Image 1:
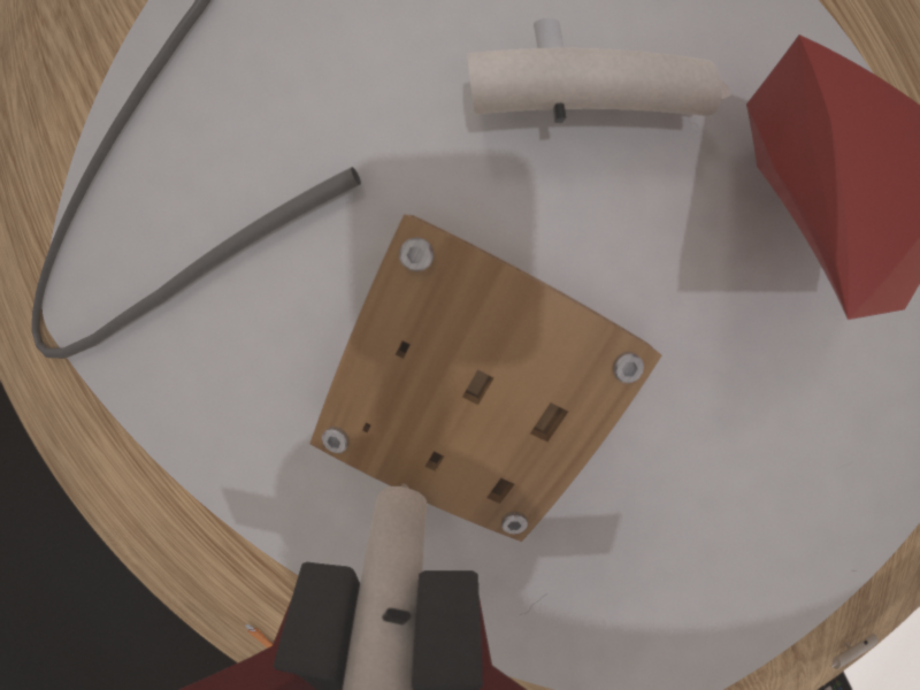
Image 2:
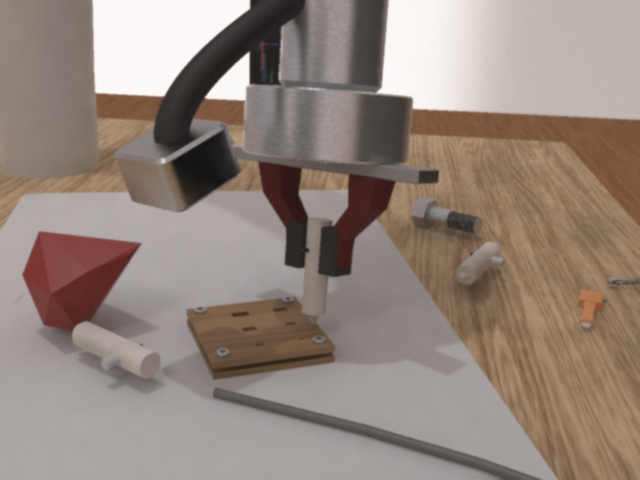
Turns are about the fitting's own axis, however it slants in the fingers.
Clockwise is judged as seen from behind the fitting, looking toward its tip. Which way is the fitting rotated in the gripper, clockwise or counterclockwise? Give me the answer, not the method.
clockwise
